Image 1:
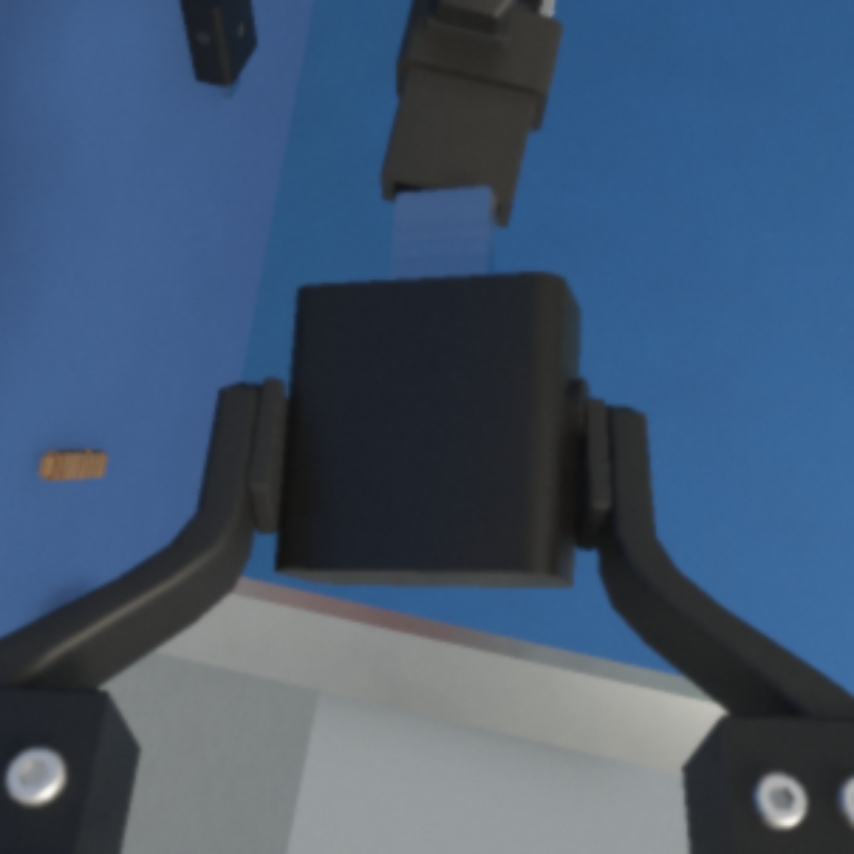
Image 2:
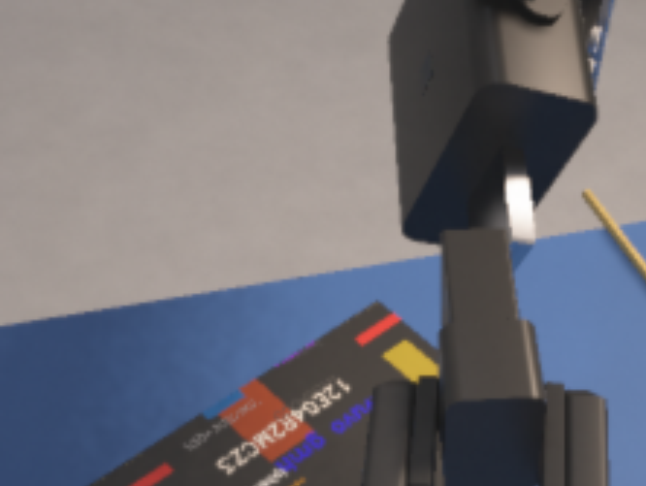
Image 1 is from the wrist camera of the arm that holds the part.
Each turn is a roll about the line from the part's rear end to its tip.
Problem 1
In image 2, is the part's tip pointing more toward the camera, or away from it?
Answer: Toward

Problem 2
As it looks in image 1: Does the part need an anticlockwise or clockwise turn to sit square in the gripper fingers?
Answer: Clockwise
